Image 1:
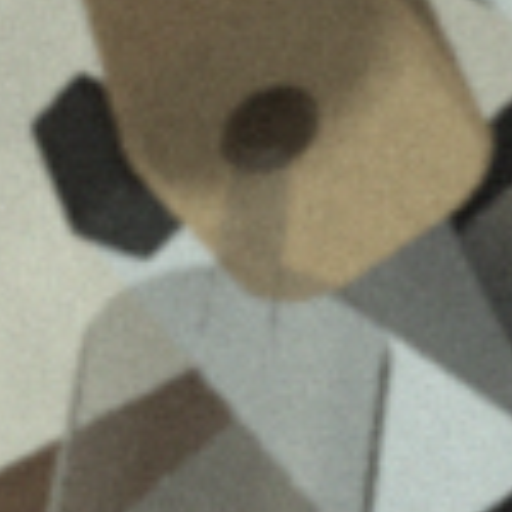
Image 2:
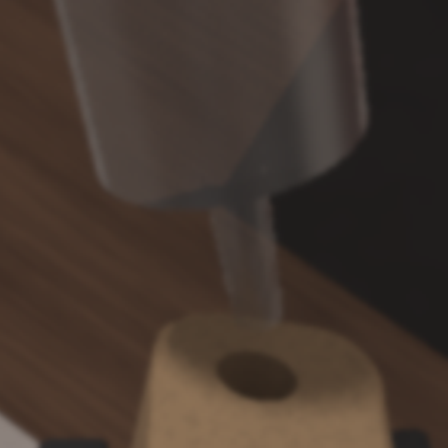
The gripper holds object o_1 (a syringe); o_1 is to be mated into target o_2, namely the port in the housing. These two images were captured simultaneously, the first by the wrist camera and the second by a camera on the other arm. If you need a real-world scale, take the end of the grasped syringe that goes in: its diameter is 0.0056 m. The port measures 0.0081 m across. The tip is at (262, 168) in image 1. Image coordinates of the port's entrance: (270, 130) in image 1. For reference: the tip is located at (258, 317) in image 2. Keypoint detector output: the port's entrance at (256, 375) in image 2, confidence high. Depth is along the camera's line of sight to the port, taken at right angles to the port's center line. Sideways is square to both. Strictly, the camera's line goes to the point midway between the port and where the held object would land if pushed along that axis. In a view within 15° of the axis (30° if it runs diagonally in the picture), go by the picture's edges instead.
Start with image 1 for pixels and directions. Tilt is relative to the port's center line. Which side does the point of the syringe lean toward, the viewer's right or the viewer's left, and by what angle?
The viewer's right, 20°
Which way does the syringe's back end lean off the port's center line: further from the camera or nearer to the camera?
Further
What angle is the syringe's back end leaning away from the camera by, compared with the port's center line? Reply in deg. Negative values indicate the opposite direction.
5
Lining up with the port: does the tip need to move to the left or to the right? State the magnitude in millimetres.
1.5 mm right
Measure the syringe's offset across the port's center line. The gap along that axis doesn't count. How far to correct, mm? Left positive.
-1.5 mm
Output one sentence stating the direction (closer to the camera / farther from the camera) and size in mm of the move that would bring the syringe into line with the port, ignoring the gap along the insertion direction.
Move it 1.3 mm farther from the camera.
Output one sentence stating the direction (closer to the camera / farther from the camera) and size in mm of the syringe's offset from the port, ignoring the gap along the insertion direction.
The syringe is 1.3 mm closer to the camera.
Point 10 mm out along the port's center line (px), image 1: (297, 204)
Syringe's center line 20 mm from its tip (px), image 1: (230, 372)
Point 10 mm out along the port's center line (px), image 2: (281, 294)
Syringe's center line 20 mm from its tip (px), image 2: (226, 134)
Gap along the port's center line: 5.8 mm
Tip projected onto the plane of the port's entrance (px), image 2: (245, 364)
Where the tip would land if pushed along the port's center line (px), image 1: (248, 126)
